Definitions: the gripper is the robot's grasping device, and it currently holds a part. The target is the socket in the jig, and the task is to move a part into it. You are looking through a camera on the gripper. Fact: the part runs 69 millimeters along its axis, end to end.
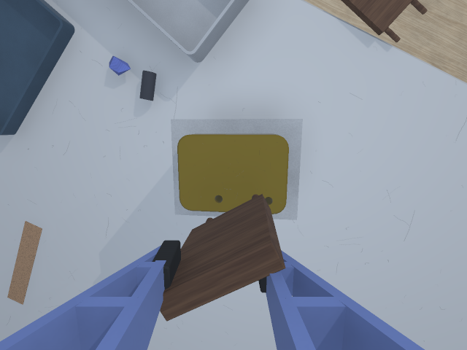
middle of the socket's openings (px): [243, 199]
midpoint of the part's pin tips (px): [232, 209]
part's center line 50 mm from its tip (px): [223, 252]
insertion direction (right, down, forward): [0.13, -0.20, 0.97]
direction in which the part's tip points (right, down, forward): [0.09, -0.18, 0.98]
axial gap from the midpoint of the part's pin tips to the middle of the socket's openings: 7.1 mm
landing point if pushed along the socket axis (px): [234, 205]

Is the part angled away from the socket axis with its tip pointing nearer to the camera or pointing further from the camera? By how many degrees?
further, 1°

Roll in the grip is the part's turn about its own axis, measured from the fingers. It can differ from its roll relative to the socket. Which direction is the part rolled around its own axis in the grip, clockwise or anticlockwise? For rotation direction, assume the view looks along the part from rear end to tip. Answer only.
anticlockwise

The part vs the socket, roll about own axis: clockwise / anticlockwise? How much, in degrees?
anticlockwise, 29°

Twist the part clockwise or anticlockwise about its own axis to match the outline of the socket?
clockwise

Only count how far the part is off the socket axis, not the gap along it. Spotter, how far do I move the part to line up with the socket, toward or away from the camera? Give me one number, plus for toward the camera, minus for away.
+4.8 mm

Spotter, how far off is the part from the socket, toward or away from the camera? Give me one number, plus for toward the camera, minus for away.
-4.8 mm
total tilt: 3°
